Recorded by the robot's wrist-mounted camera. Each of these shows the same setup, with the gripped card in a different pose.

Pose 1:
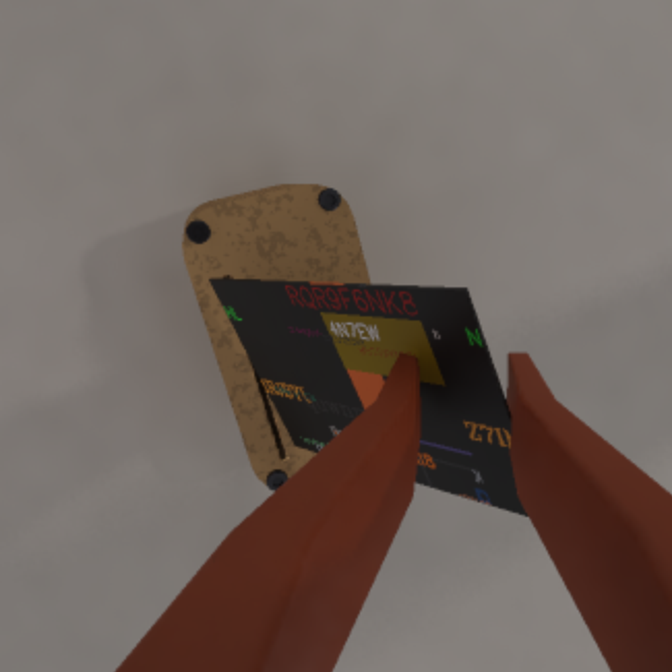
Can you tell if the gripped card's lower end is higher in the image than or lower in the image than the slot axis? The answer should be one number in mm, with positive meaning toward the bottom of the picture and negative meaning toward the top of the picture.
-2

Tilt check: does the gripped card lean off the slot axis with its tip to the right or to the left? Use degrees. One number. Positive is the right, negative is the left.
-28

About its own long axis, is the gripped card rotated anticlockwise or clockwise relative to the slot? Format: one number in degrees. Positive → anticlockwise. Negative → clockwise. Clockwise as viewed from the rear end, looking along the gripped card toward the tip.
11

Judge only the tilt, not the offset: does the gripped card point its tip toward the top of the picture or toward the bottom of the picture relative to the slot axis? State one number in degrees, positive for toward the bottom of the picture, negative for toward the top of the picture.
4

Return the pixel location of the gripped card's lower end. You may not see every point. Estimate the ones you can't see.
(255, 366)

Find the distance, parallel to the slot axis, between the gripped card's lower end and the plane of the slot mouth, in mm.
5 mm

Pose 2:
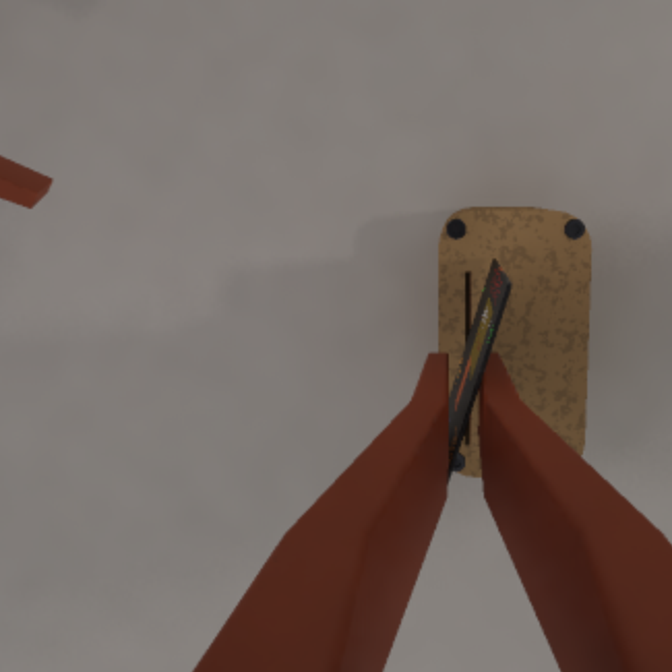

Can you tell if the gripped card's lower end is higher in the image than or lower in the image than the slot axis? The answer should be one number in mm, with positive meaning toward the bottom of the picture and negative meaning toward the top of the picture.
-6

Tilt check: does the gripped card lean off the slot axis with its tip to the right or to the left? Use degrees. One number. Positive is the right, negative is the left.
2

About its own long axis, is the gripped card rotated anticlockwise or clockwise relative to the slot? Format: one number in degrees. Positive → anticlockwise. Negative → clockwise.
-17

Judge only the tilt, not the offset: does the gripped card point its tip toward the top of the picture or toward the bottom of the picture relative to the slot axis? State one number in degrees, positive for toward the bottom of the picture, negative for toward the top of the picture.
2

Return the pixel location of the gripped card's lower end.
(467, 345)

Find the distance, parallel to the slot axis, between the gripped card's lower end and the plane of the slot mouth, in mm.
Unclear when looking along the axis: roughly 0 to 12 mm. A look from the side would help.

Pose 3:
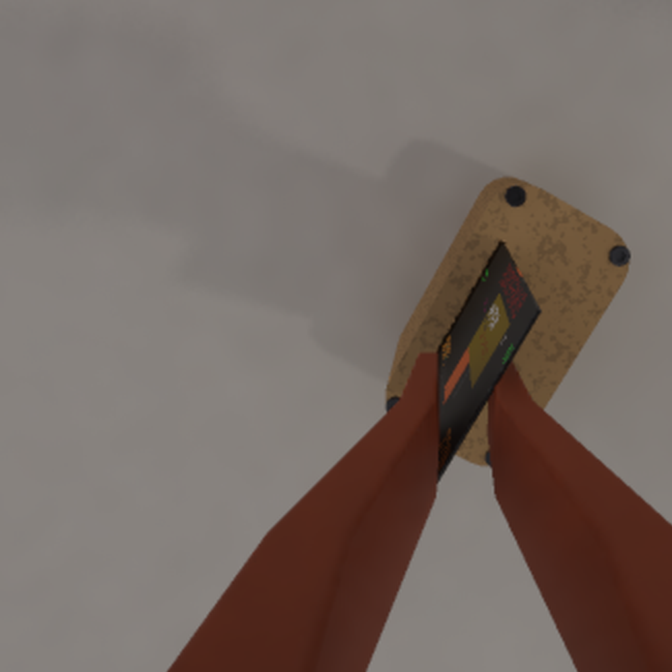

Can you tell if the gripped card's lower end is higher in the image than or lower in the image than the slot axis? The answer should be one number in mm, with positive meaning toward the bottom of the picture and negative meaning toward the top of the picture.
0

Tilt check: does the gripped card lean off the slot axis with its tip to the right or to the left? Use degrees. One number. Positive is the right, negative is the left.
0

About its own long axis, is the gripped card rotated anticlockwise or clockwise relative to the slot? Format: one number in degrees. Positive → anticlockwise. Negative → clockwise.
0

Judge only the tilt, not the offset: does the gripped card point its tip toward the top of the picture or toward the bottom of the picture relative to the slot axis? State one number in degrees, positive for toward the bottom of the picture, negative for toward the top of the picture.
0

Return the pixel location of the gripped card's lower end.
(458, 323)

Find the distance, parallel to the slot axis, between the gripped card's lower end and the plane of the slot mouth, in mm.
Unclear when looking along the axis: roughly 0 to 8 mm. A look from the side would help.

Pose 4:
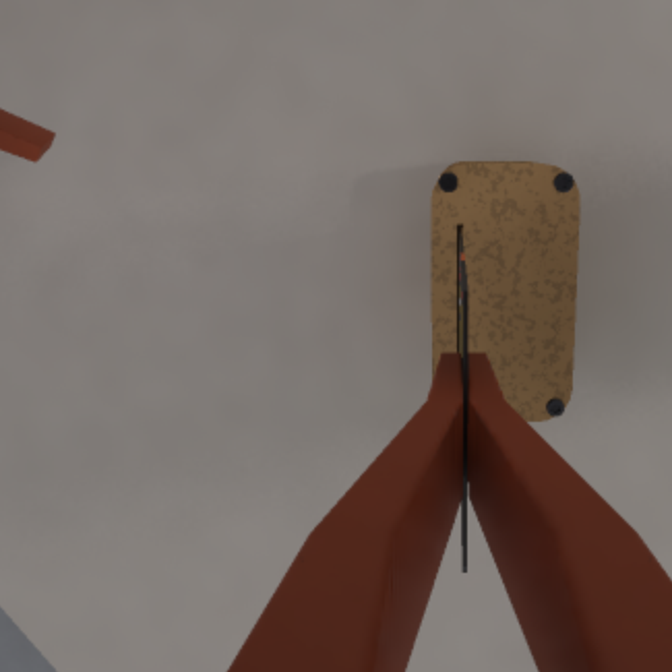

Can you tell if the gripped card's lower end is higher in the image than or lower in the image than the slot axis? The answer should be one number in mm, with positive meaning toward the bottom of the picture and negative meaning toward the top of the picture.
0

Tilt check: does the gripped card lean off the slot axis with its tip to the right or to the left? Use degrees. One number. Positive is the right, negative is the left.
0

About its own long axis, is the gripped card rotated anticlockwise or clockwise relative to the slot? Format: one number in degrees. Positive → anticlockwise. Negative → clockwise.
0

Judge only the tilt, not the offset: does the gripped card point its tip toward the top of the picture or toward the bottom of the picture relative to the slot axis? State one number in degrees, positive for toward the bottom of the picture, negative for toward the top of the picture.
0

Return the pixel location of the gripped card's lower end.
(460, 323)

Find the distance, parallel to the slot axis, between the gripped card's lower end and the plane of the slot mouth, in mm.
Unclear when looking along the axis: roughly 0 to 23 mm. A look from the side would help.

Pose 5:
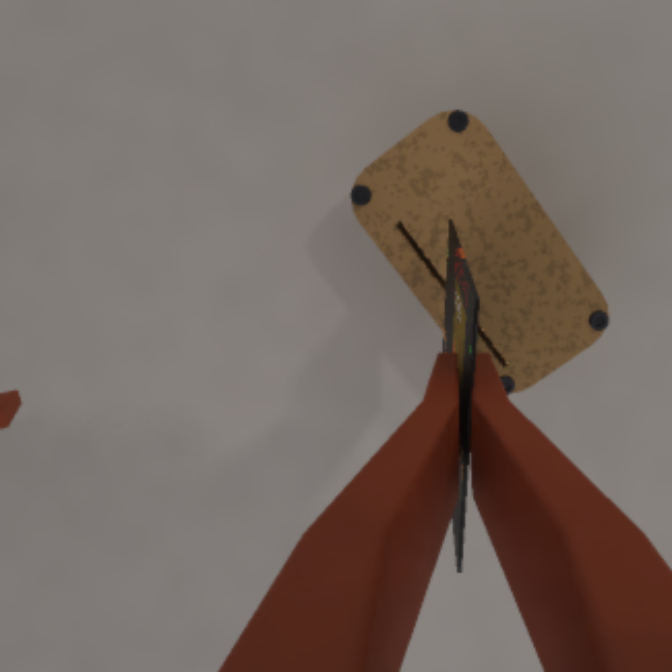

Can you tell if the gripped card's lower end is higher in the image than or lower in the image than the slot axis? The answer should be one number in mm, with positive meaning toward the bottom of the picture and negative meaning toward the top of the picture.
3

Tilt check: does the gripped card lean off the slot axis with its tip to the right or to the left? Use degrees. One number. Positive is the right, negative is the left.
-3

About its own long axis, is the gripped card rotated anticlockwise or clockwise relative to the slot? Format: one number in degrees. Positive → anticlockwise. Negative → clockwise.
-39

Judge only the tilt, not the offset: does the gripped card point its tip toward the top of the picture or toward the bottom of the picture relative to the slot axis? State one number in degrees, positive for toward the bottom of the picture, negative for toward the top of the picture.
-3

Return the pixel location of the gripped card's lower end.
(445, 310)

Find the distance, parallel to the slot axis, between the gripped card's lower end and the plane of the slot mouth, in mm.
Unclear when looking along the axis: roughly 0 to 13 mm. A look from the side would help.

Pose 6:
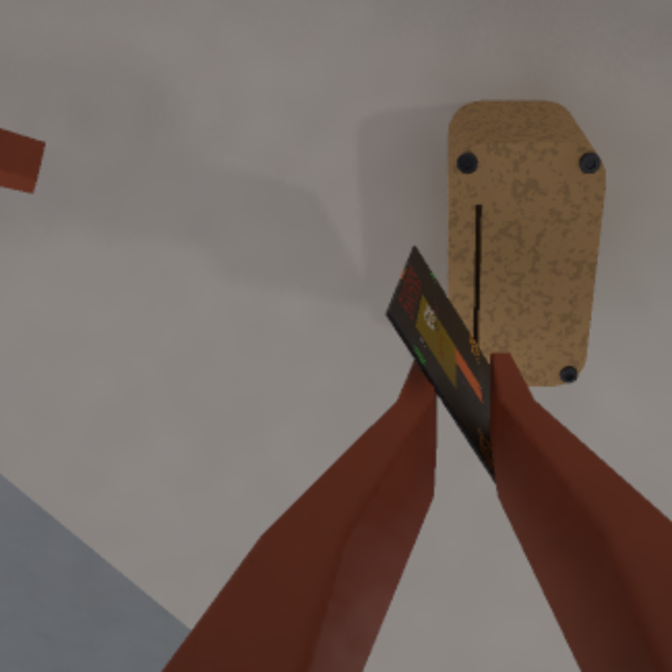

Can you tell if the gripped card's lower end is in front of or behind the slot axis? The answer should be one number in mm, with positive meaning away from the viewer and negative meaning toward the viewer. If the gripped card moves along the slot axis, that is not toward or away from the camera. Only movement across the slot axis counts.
3

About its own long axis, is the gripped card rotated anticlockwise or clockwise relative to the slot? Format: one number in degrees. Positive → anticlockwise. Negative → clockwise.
31

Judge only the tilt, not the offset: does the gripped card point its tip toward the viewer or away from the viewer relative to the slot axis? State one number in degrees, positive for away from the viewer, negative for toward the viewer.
16

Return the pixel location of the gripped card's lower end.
(462, 323)

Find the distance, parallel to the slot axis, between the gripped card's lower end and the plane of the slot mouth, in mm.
16 mm

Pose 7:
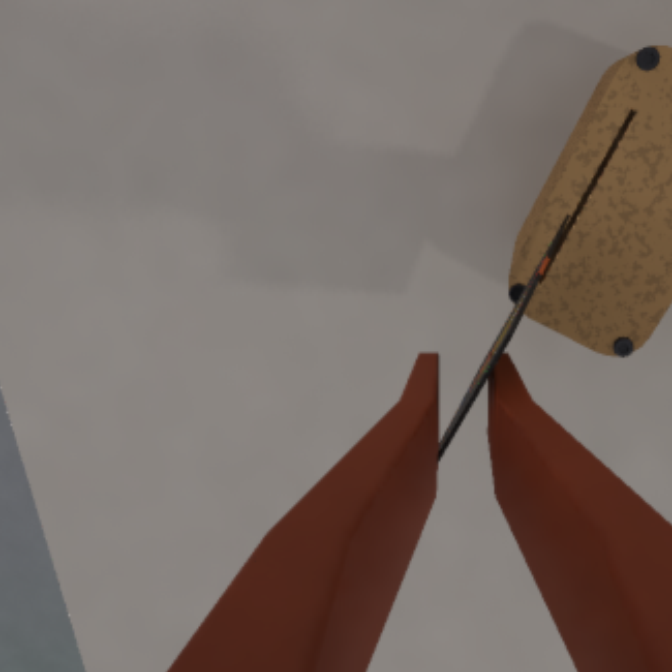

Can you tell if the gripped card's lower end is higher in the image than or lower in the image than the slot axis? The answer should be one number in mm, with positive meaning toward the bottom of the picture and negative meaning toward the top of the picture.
26

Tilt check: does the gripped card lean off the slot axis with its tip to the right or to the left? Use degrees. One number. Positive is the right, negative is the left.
8

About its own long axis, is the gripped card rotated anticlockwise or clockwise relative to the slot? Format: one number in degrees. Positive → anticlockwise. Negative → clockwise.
-1

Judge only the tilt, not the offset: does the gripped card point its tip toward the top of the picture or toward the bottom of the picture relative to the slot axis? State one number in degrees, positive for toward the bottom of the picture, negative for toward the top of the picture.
-4

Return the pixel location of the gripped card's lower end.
(522, 294)

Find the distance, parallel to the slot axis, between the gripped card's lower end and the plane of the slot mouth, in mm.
Unclear when looking along the axis: roughly 0 to 12 mm. A look from the side would help.
